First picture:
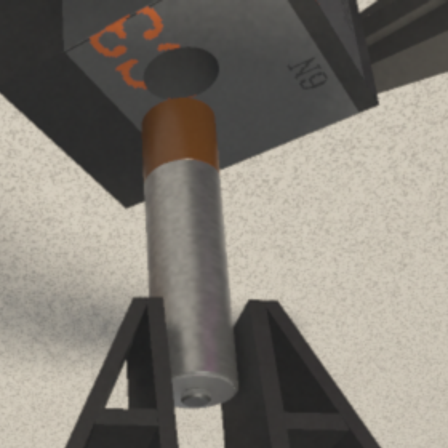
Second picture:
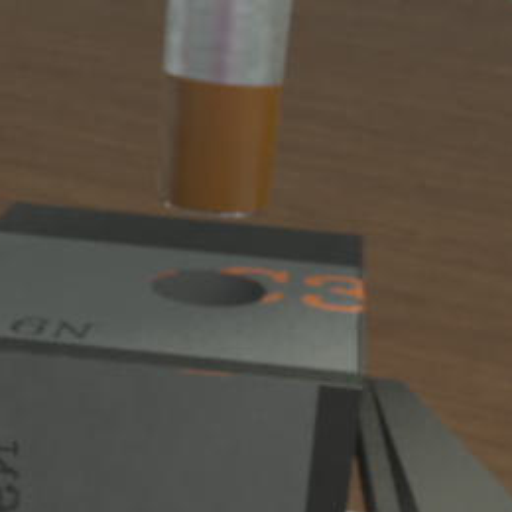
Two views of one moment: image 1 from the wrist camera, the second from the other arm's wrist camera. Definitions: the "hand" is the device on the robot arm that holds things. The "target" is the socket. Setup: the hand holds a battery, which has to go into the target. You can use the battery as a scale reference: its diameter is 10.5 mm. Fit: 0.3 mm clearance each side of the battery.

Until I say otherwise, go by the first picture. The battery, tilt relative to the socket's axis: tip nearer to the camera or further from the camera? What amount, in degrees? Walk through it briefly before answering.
If it were straight, the battery would be seen about 50° from end-on
It's seen about 49° from end-on
Its back end leans 50 - 49 = 1° nearer to the camera, so its tip points further from the camera
Answer: 1 degree further
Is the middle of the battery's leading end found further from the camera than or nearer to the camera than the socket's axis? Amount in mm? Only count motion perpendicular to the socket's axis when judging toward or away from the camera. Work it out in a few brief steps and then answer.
The first picture: tip at (177,121), socket at (181,74)
The second picture: tip at (211,201), socket at (209,287)
Let g be the gap along the axis, d the offset away from the first picture's camera, and s the offset to the right in the first picture
s ≈ -1.1 mm
In the first picture it looks 6.4 mm out along the axis: 0.74 g + 0.67 d = 6.4
In the second picture it looks -0.3 mm across the axis (right is positive): -0.87 d - 0.49 s = -0.3
Solving: g = 7.8 mm, d = 1.0 mm
Answer: 1.0 mm further
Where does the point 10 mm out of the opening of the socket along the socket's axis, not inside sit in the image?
(186,127)
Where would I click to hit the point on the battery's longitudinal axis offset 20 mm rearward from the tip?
(185,234)
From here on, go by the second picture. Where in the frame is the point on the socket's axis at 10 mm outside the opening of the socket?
(215,181)
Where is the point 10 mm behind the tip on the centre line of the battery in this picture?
(221,90)
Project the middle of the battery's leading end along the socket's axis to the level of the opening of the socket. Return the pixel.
(206,282)
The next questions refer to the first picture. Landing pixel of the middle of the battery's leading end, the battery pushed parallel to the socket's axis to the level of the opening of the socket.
(173,80)
